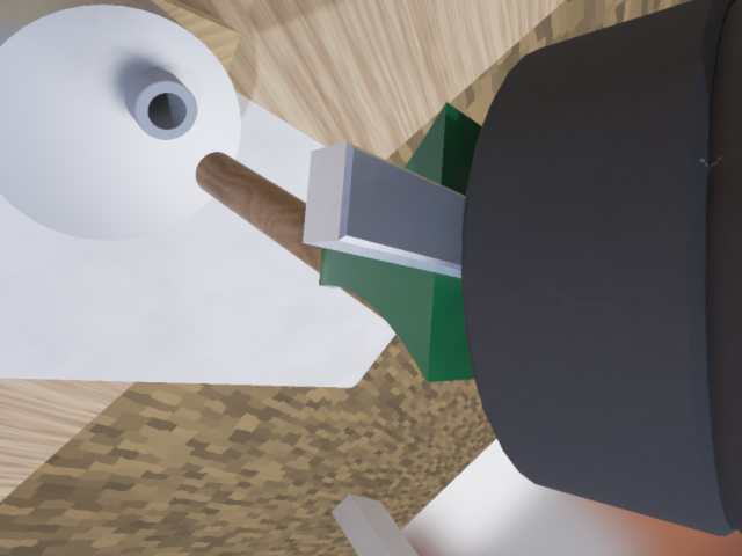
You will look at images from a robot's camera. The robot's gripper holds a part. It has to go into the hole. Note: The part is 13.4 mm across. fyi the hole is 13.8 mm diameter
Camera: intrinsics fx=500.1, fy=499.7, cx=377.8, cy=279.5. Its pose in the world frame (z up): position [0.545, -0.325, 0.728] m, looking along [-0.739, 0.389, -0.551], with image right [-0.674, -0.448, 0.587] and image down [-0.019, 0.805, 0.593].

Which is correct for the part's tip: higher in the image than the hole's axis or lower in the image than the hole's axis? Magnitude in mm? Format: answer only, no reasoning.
0.5 mm lower
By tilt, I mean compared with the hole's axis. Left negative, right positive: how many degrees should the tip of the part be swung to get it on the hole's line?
9°
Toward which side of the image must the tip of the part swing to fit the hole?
Right
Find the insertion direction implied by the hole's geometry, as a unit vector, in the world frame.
[0.00, 0.00, -1.00]
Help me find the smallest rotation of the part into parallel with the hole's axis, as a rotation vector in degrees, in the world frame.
[-9, 5, 0]
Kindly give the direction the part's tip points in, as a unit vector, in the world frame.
[0.08, 0.15, -0.99]
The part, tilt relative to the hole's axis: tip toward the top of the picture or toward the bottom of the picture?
Down
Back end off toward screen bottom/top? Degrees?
Toward screen top, 5°
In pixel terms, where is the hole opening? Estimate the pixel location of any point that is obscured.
[167, 111]
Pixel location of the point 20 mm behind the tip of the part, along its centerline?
[251, 196]
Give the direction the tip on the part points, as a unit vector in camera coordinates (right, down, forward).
[-0.70, -0.46, 0.54]
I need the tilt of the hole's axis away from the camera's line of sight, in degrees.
29
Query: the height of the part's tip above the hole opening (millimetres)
44.6
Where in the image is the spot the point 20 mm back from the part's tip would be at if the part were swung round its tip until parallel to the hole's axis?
[243, 205]
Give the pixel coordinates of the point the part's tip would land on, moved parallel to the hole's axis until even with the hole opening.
[164, 113]
